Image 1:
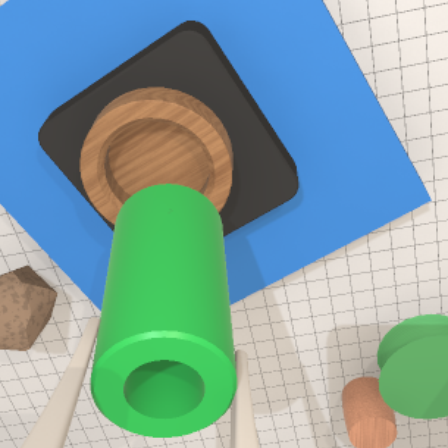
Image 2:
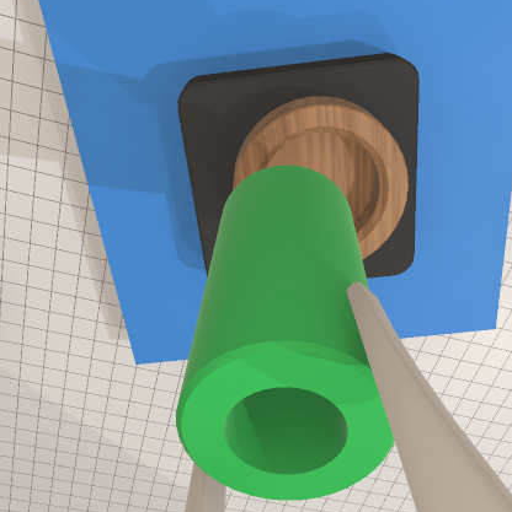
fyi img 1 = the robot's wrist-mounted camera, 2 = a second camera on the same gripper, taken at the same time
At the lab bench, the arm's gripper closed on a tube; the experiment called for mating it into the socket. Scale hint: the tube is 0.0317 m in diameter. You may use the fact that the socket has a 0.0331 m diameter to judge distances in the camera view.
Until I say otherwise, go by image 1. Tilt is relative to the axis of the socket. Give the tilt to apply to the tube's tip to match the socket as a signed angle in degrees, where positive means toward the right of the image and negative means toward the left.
+5°
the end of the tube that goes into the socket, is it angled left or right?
left
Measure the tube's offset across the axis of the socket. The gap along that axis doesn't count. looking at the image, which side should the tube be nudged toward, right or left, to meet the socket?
left
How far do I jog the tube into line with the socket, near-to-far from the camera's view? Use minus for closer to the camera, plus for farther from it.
-7.2 mm
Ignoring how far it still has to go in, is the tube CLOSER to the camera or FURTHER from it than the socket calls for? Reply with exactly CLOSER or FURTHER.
FURTHER
